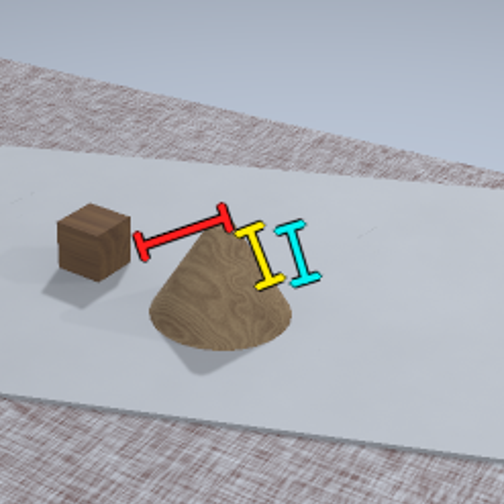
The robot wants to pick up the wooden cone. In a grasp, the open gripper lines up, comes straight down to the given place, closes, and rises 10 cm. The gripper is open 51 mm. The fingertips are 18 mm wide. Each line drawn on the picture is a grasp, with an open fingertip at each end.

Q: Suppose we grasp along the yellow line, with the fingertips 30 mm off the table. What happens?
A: It slips out of the fingers as they lift.
